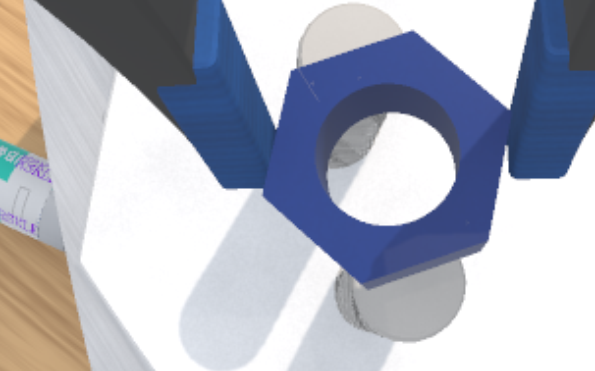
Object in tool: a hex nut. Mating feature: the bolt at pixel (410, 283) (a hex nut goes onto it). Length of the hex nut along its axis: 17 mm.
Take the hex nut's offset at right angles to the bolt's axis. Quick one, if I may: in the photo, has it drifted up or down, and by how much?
Up, 16.9 mm
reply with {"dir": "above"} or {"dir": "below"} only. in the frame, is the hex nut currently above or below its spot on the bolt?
{"dir": "above"}
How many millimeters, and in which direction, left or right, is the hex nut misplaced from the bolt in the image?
4.2 mm, left
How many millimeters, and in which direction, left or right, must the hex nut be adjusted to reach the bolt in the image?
4.2 mm, right
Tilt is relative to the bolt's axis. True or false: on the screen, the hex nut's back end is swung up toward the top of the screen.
True
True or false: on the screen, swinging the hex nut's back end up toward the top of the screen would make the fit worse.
True
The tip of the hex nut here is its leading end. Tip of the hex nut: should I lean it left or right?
Left.
